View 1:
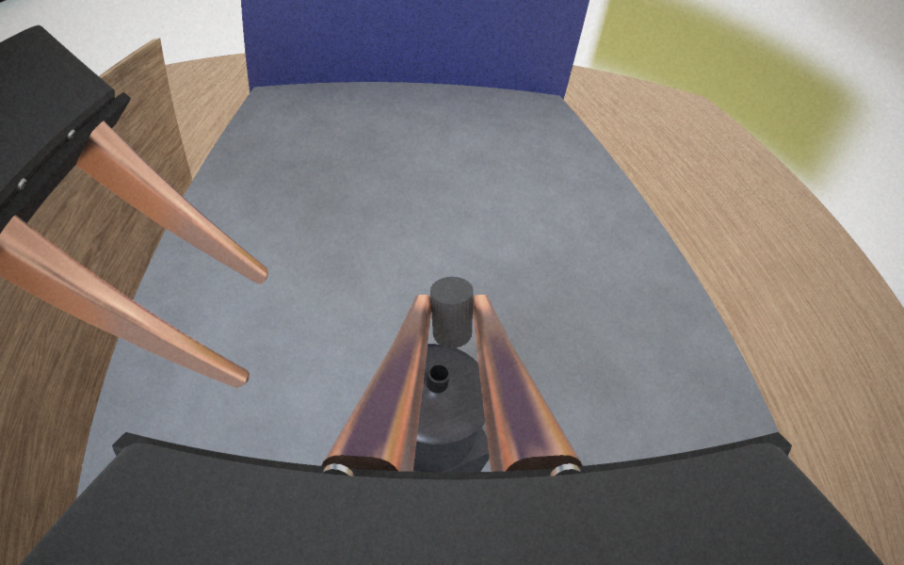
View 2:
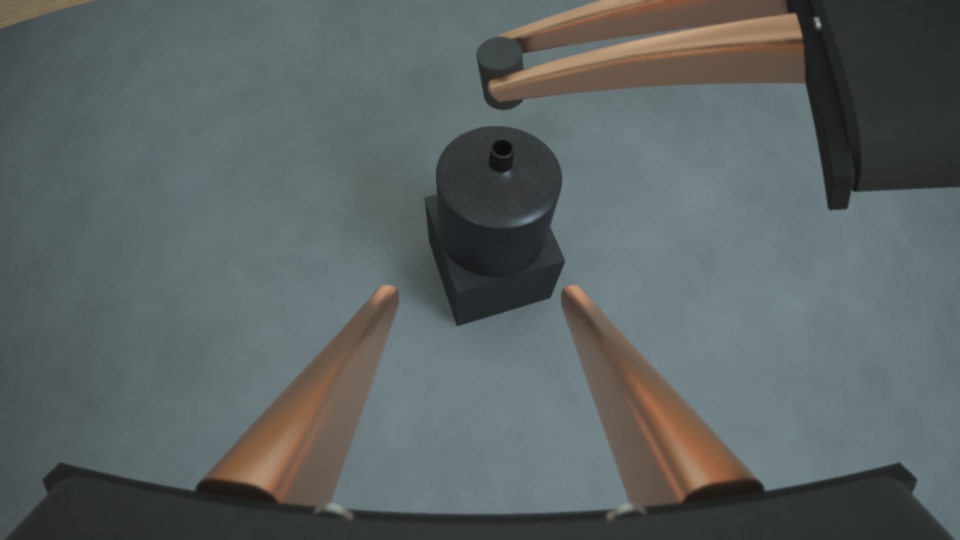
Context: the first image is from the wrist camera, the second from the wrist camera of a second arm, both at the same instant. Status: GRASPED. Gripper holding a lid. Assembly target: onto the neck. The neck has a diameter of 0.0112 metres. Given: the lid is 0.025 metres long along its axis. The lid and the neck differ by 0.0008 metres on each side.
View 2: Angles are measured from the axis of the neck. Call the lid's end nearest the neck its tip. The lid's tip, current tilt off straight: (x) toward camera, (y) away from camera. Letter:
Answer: y
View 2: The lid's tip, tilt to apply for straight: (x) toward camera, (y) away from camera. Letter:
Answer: x
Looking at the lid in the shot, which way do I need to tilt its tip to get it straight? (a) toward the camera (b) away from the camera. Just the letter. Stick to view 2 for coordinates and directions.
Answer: a
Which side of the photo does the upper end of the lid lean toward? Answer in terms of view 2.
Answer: The left.
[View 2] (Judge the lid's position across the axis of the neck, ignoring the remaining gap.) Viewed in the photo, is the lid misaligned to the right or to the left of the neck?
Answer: Left
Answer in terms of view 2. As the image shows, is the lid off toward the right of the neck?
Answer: No
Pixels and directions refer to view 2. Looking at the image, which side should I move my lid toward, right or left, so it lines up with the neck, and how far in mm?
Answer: Right, 1.6 mm
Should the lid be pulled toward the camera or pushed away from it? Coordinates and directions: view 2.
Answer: pulled
